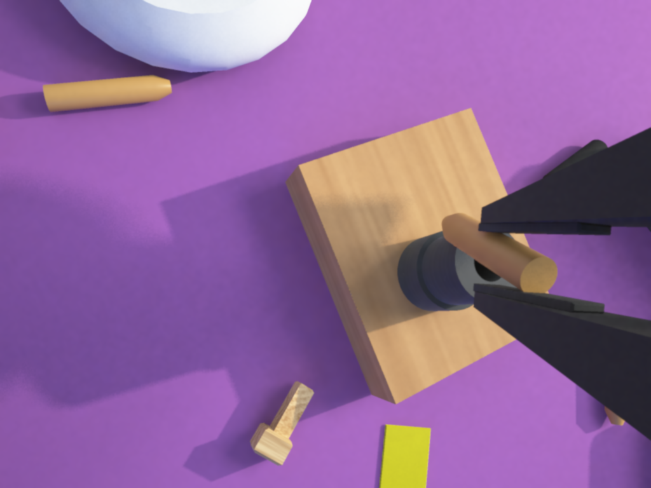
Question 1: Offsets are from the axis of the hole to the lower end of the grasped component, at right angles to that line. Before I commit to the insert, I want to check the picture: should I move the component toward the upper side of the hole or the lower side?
Move it toward the lower side in the picture.

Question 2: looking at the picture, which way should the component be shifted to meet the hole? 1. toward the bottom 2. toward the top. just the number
1

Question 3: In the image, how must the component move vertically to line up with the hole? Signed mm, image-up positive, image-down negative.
-15.4 mm

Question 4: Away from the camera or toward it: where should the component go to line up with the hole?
Away from it

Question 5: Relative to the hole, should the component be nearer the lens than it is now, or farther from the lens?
Farther

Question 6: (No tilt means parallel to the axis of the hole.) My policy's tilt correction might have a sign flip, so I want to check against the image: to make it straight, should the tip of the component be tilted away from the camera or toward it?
The tip should be tilted toward the camera.

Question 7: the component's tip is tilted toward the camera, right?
no

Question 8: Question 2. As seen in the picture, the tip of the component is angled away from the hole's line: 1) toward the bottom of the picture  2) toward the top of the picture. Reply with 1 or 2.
2
